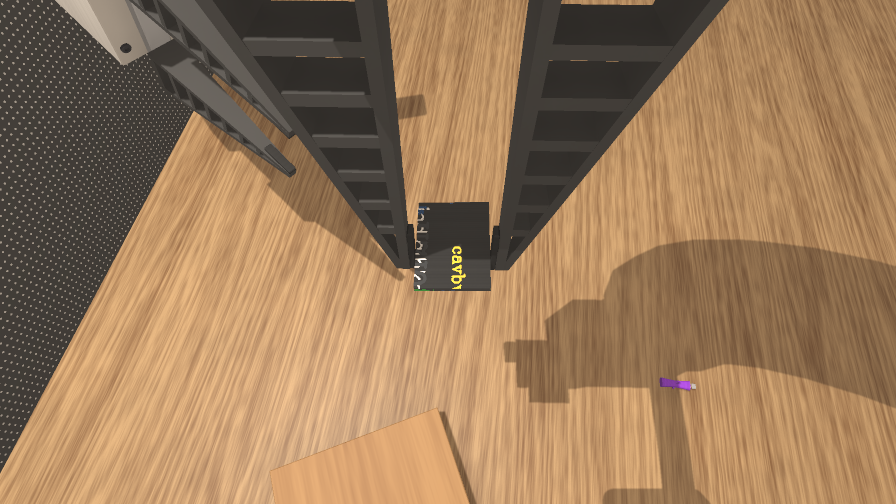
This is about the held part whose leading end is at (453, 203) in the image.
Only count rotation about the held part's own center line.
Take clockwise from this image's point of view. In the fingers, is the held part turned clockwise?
no

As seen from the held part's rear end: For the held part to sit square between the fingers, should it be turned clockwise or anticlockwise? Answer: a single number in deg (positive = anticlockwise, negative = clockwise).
-3
